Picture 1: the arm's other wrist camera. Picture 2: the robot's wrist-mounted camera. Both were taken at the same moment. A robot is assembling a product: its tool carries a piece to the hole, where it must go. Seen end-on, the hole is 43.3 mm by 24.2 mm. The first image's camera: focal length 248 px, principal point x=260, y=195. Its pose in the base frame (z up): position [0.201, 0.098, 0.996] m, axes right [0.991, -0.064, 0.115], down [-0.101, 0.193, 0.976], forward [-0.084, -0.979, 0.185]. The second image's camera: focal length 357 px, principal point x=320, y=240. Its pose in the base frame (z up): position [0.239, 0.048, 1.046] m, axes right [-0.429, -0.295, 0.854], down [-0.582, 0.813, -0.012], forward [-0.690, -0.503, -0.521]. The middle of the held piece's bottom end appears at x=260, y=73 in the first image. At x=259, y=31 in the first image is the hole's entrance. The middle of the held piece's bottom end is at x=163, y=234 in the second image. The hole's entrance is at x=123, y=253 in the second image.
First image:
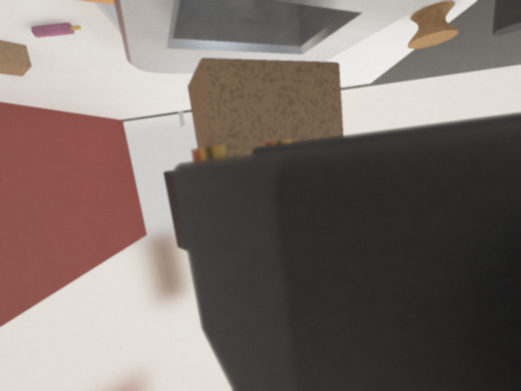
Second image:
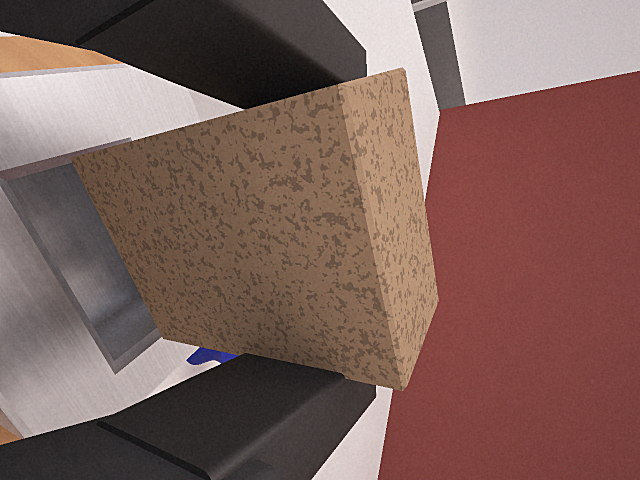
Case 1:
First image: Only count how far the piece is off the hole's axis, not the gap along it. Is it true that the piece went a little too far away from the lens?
Yes
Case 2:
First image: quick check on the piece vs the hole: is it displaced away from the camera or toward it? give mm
away from the camera, 6.0 mm
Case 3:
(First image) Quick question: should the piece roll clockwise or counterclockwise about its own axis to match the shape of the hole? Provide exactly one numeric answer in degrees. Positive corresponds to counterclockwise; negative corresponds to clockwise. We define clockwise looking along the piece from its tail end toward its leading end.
0
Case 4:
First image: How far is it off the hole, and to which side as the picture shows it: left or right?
0.9 mm to the left
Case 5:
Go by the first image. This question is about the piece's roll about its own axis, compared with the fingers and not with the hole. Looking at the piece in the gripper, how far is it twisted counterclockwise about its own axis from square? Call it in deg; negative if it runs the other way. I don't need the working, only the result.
+24
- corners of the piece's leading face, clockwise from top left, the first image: x=202, y=57, x=336, y=61, x=298, y=82, x=189, y=83
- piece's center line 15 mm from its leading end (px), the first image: x=266, y=123
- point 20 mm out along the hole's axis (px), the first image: x=267, y=107
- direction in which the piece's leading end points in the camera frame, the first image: [-0.12, -0.98, -0.18]
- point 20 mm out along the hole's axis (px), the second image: x=179, y=254
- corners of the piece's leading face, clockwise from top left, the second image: x=73, y=160, x=165, y=135, x=225, y=284, x=162, y=334
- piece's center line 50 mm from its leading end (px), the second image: x=365, y=227
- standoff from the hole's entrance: 0.90 cm
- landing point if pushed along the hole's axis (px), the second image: x=140, y=235
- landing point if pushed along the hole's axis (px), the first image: x=257, y=41
